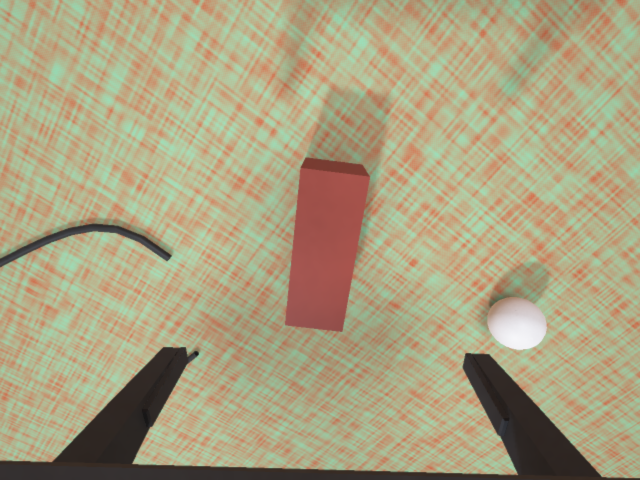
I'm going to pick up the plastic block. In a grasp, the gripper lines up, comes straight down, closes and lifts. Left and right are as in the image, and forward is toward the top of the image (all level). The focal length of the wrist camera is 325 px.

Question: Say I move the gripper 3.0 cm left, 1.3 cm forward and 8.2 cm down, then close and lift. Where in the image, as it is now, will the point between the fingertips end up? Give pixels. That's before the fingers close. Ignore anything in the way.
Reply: [274, 238]

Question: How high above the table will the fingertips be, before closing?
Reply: 1.3 cm

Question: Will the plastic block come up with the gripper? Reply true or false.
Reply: true

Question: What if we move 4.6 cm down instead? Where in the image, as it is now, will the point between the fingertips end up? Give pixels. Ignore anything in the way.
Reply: [325, 290]

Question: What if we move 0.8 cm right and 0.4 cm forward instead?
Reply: [347, 349]
